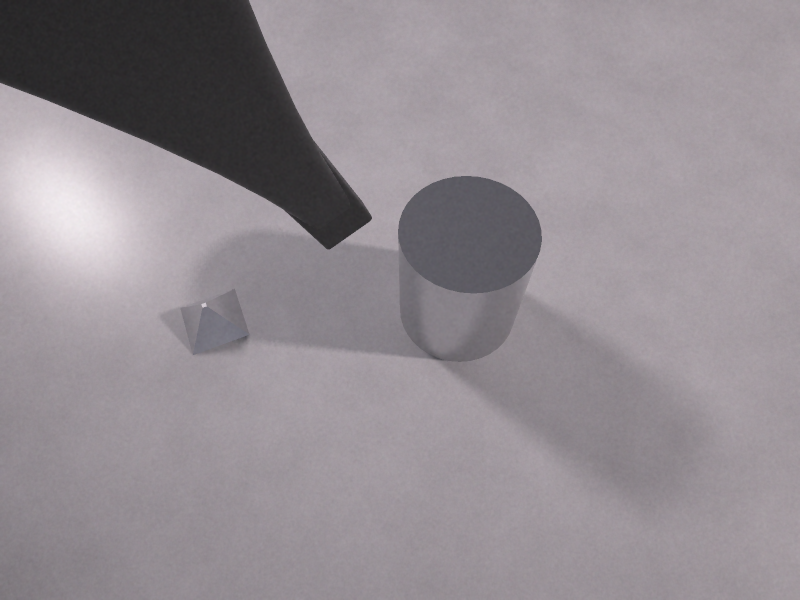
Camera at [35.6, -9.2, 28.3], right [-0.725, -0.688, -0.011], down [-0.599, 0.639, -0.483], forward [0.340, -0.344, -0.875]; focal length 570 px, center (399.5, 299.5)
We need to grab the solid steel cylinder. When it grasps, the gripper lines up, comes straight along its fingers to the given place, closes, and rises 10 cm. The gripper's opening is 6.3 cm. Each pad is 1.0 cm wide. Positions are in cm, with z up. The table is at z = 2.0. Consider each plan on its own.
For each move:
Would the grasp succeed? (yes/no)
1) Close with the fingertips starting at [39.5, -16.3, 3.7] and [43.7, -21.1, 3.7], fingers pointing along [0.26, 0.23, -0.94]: no
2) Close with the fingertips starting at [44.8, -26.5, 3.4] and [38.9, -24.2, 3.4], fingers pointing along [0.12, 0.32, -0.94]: no
